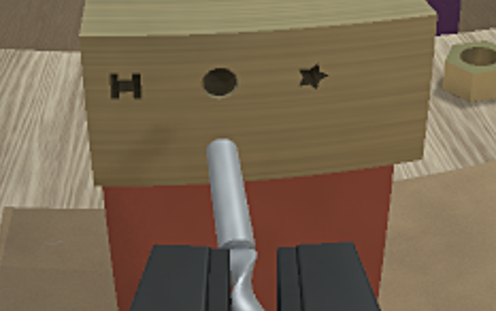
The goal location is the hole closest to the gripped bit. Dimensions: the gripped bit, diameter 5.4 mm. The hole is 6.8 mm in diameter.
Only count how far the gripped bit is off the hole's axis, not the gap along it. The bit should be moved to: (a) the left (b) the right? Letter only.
b
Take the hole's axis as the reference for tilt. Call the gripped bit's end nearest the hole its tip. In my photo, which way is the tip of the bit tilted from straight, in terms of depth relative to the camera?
Toward the camera
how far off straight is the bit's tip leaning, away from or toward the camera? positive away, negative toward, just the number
-2°
